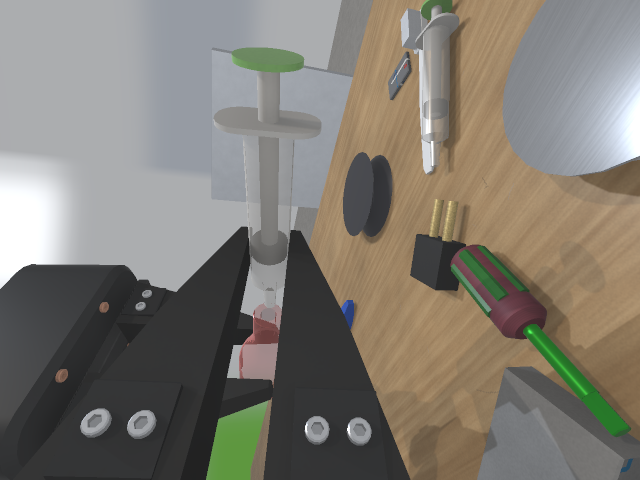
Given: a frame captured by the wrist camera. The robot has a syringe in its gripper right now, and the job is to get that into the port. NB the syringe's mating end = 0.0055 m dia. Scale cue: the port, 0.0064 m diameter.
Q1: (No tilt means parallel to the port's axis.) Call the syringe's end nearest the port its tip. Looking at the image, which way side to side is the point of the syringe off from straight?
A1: Right
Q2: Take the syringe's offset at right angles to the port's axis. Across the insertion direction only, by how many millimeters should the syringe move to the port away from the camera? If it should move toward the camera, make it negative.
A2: -4.2 mm
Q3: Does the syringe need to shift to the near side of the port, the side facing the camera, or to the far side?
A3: near
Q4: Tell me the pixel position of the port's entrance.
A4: (268, 314)
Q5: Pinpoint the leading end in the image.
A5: (269, 303)
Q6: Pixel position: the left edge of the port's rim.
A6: (260, 314)
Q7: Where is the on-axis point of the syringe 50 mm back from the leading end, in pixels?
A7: (269, 203)
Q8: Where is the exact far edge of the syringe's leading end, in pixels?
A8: (270, 299)
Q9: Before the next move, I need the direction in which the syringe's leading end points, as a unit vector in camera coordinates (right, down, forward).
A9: [-0.09, 0.76, 0.65]
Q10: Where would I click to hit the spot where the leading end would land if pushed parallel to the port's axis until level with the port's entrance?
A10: (269, 306)
